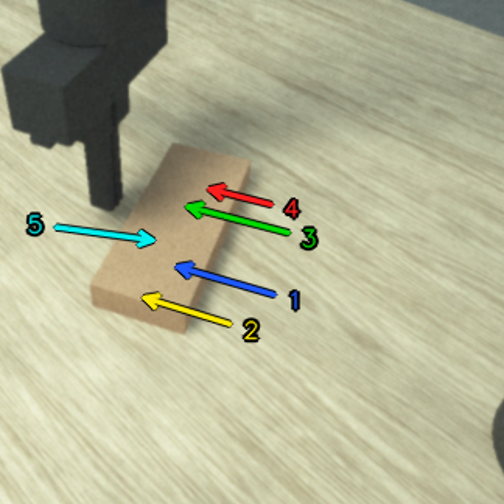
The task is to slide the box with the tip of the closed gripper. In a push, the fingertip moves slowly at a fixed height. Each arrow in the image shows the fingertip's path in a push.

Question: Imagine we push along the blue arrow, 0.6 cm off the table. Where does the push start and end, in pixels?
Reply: From [274, 294] to [178, 266]

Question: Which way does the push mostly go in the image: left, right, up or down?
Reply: left

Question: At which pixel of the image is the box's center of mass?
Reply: [177, 227]

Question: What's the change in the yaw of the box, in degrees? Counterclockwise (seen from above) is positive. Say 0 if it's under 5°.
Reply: -19
